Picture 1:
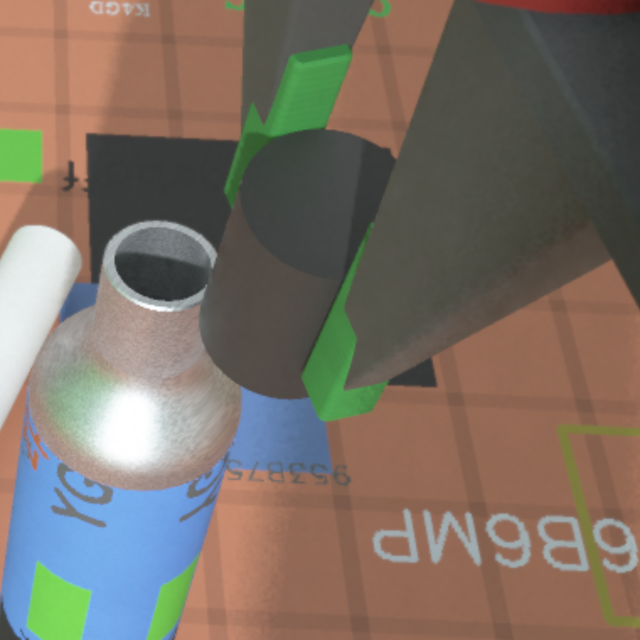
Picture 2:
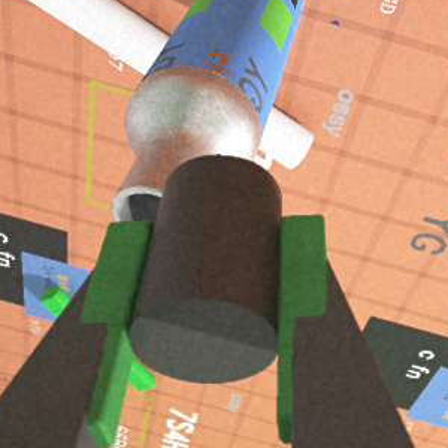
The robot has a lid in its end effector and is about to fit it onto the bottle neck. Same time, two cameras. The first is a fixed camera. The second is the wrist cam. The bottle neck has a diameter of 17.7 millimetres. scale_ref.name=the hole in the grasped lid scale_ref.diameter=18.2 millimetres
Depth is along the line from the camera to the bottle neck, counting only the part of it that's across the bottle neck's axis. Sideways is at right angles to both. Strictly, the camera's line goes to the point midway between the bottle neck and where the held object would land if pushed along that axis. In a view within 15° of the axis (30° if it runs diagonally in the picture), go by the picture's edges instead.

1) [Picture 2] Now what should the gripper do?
Swing the lid's rear end 9 degrees left, pivoting on its leading end. Move the lid 12 mm left and 17 mm away from the camera. Then guide it straight on.
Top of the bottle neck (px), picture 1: (163, 263)
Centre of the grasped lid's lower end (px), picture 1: (279, 328)
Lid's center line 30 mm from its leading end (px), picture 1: (327, 211)
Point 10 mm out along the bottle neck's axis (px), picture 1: (172, 218)
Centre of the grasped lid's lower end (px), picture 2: (223, 198)
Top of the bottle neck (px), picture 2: (150, 218)
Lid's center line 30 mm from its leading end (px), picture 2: (206, 333)
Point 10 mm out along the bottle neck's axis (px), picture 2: (134, 253)
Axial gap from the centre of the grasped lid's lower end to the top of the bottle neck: 4 mm
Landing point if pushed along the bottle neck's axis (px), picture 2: (227, 186)
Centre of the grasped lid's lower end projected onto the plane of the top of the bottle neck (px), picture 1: (274, 344)
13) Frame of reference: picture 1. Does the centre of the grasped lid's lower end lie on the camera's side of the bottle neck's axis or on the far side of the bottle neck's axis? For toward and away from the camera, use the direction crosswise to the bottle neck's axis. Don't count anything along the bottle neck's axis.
Camera's side
